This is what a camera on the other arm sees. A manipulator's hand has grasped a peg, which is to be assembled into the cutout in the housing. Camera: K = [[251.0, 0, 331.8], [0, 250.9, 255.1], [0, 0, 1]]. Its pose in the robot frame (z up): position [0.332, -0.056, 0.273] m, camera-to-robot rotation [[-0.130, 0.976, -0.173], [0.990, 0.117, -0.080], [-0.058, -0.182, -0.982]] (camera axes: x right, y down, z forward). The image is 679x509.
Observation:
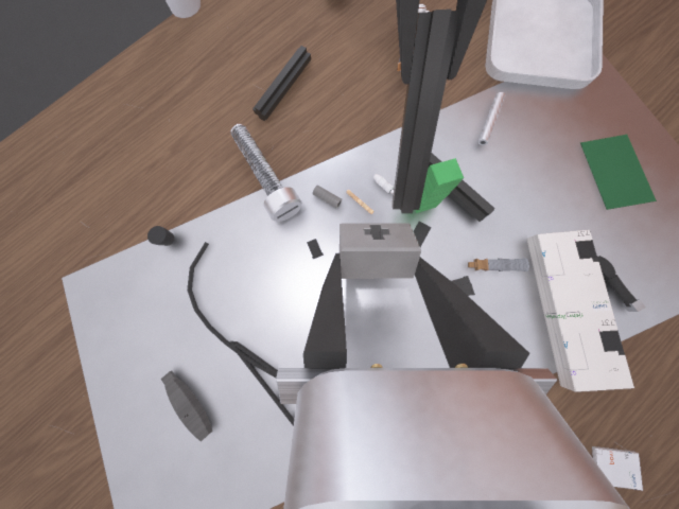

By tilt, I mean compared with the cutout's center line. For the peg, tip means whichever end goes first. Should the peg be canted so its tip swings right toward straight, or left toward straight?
Left
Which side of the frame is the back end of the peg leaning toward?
Left
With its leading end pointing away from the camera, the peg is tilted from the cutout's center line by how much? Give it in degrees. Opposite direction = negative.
-2
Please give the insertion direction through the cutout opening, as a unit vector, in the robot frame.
[0.63, 0.04, -0.78]
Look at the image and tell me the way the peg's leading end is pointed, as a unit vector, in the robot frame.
[0.66, 0.07, -0.75]
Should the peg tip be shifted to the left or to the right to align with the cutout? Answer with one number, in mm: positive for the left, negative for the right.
17.2
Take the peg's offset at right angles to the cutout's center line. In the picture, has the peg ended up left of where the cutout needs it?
No
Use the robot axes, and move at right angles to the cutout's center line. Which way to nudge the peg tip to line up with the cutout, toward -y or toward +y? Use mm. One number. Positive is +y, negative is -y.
-17.6
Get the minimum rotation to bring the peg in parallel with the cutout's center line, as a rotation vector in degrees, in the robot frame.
[-2, 2, -1]
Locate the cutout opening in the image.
(376, 231)
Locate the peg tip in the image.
(405, 207)
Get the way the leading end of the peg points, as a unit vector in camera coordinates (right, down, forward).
[0.03, 0.79, 0.61]
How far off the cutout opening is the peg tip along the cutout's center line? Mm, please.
21.4 mm
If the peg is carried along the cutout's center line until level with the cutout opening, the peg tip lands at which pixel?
(399, 231)
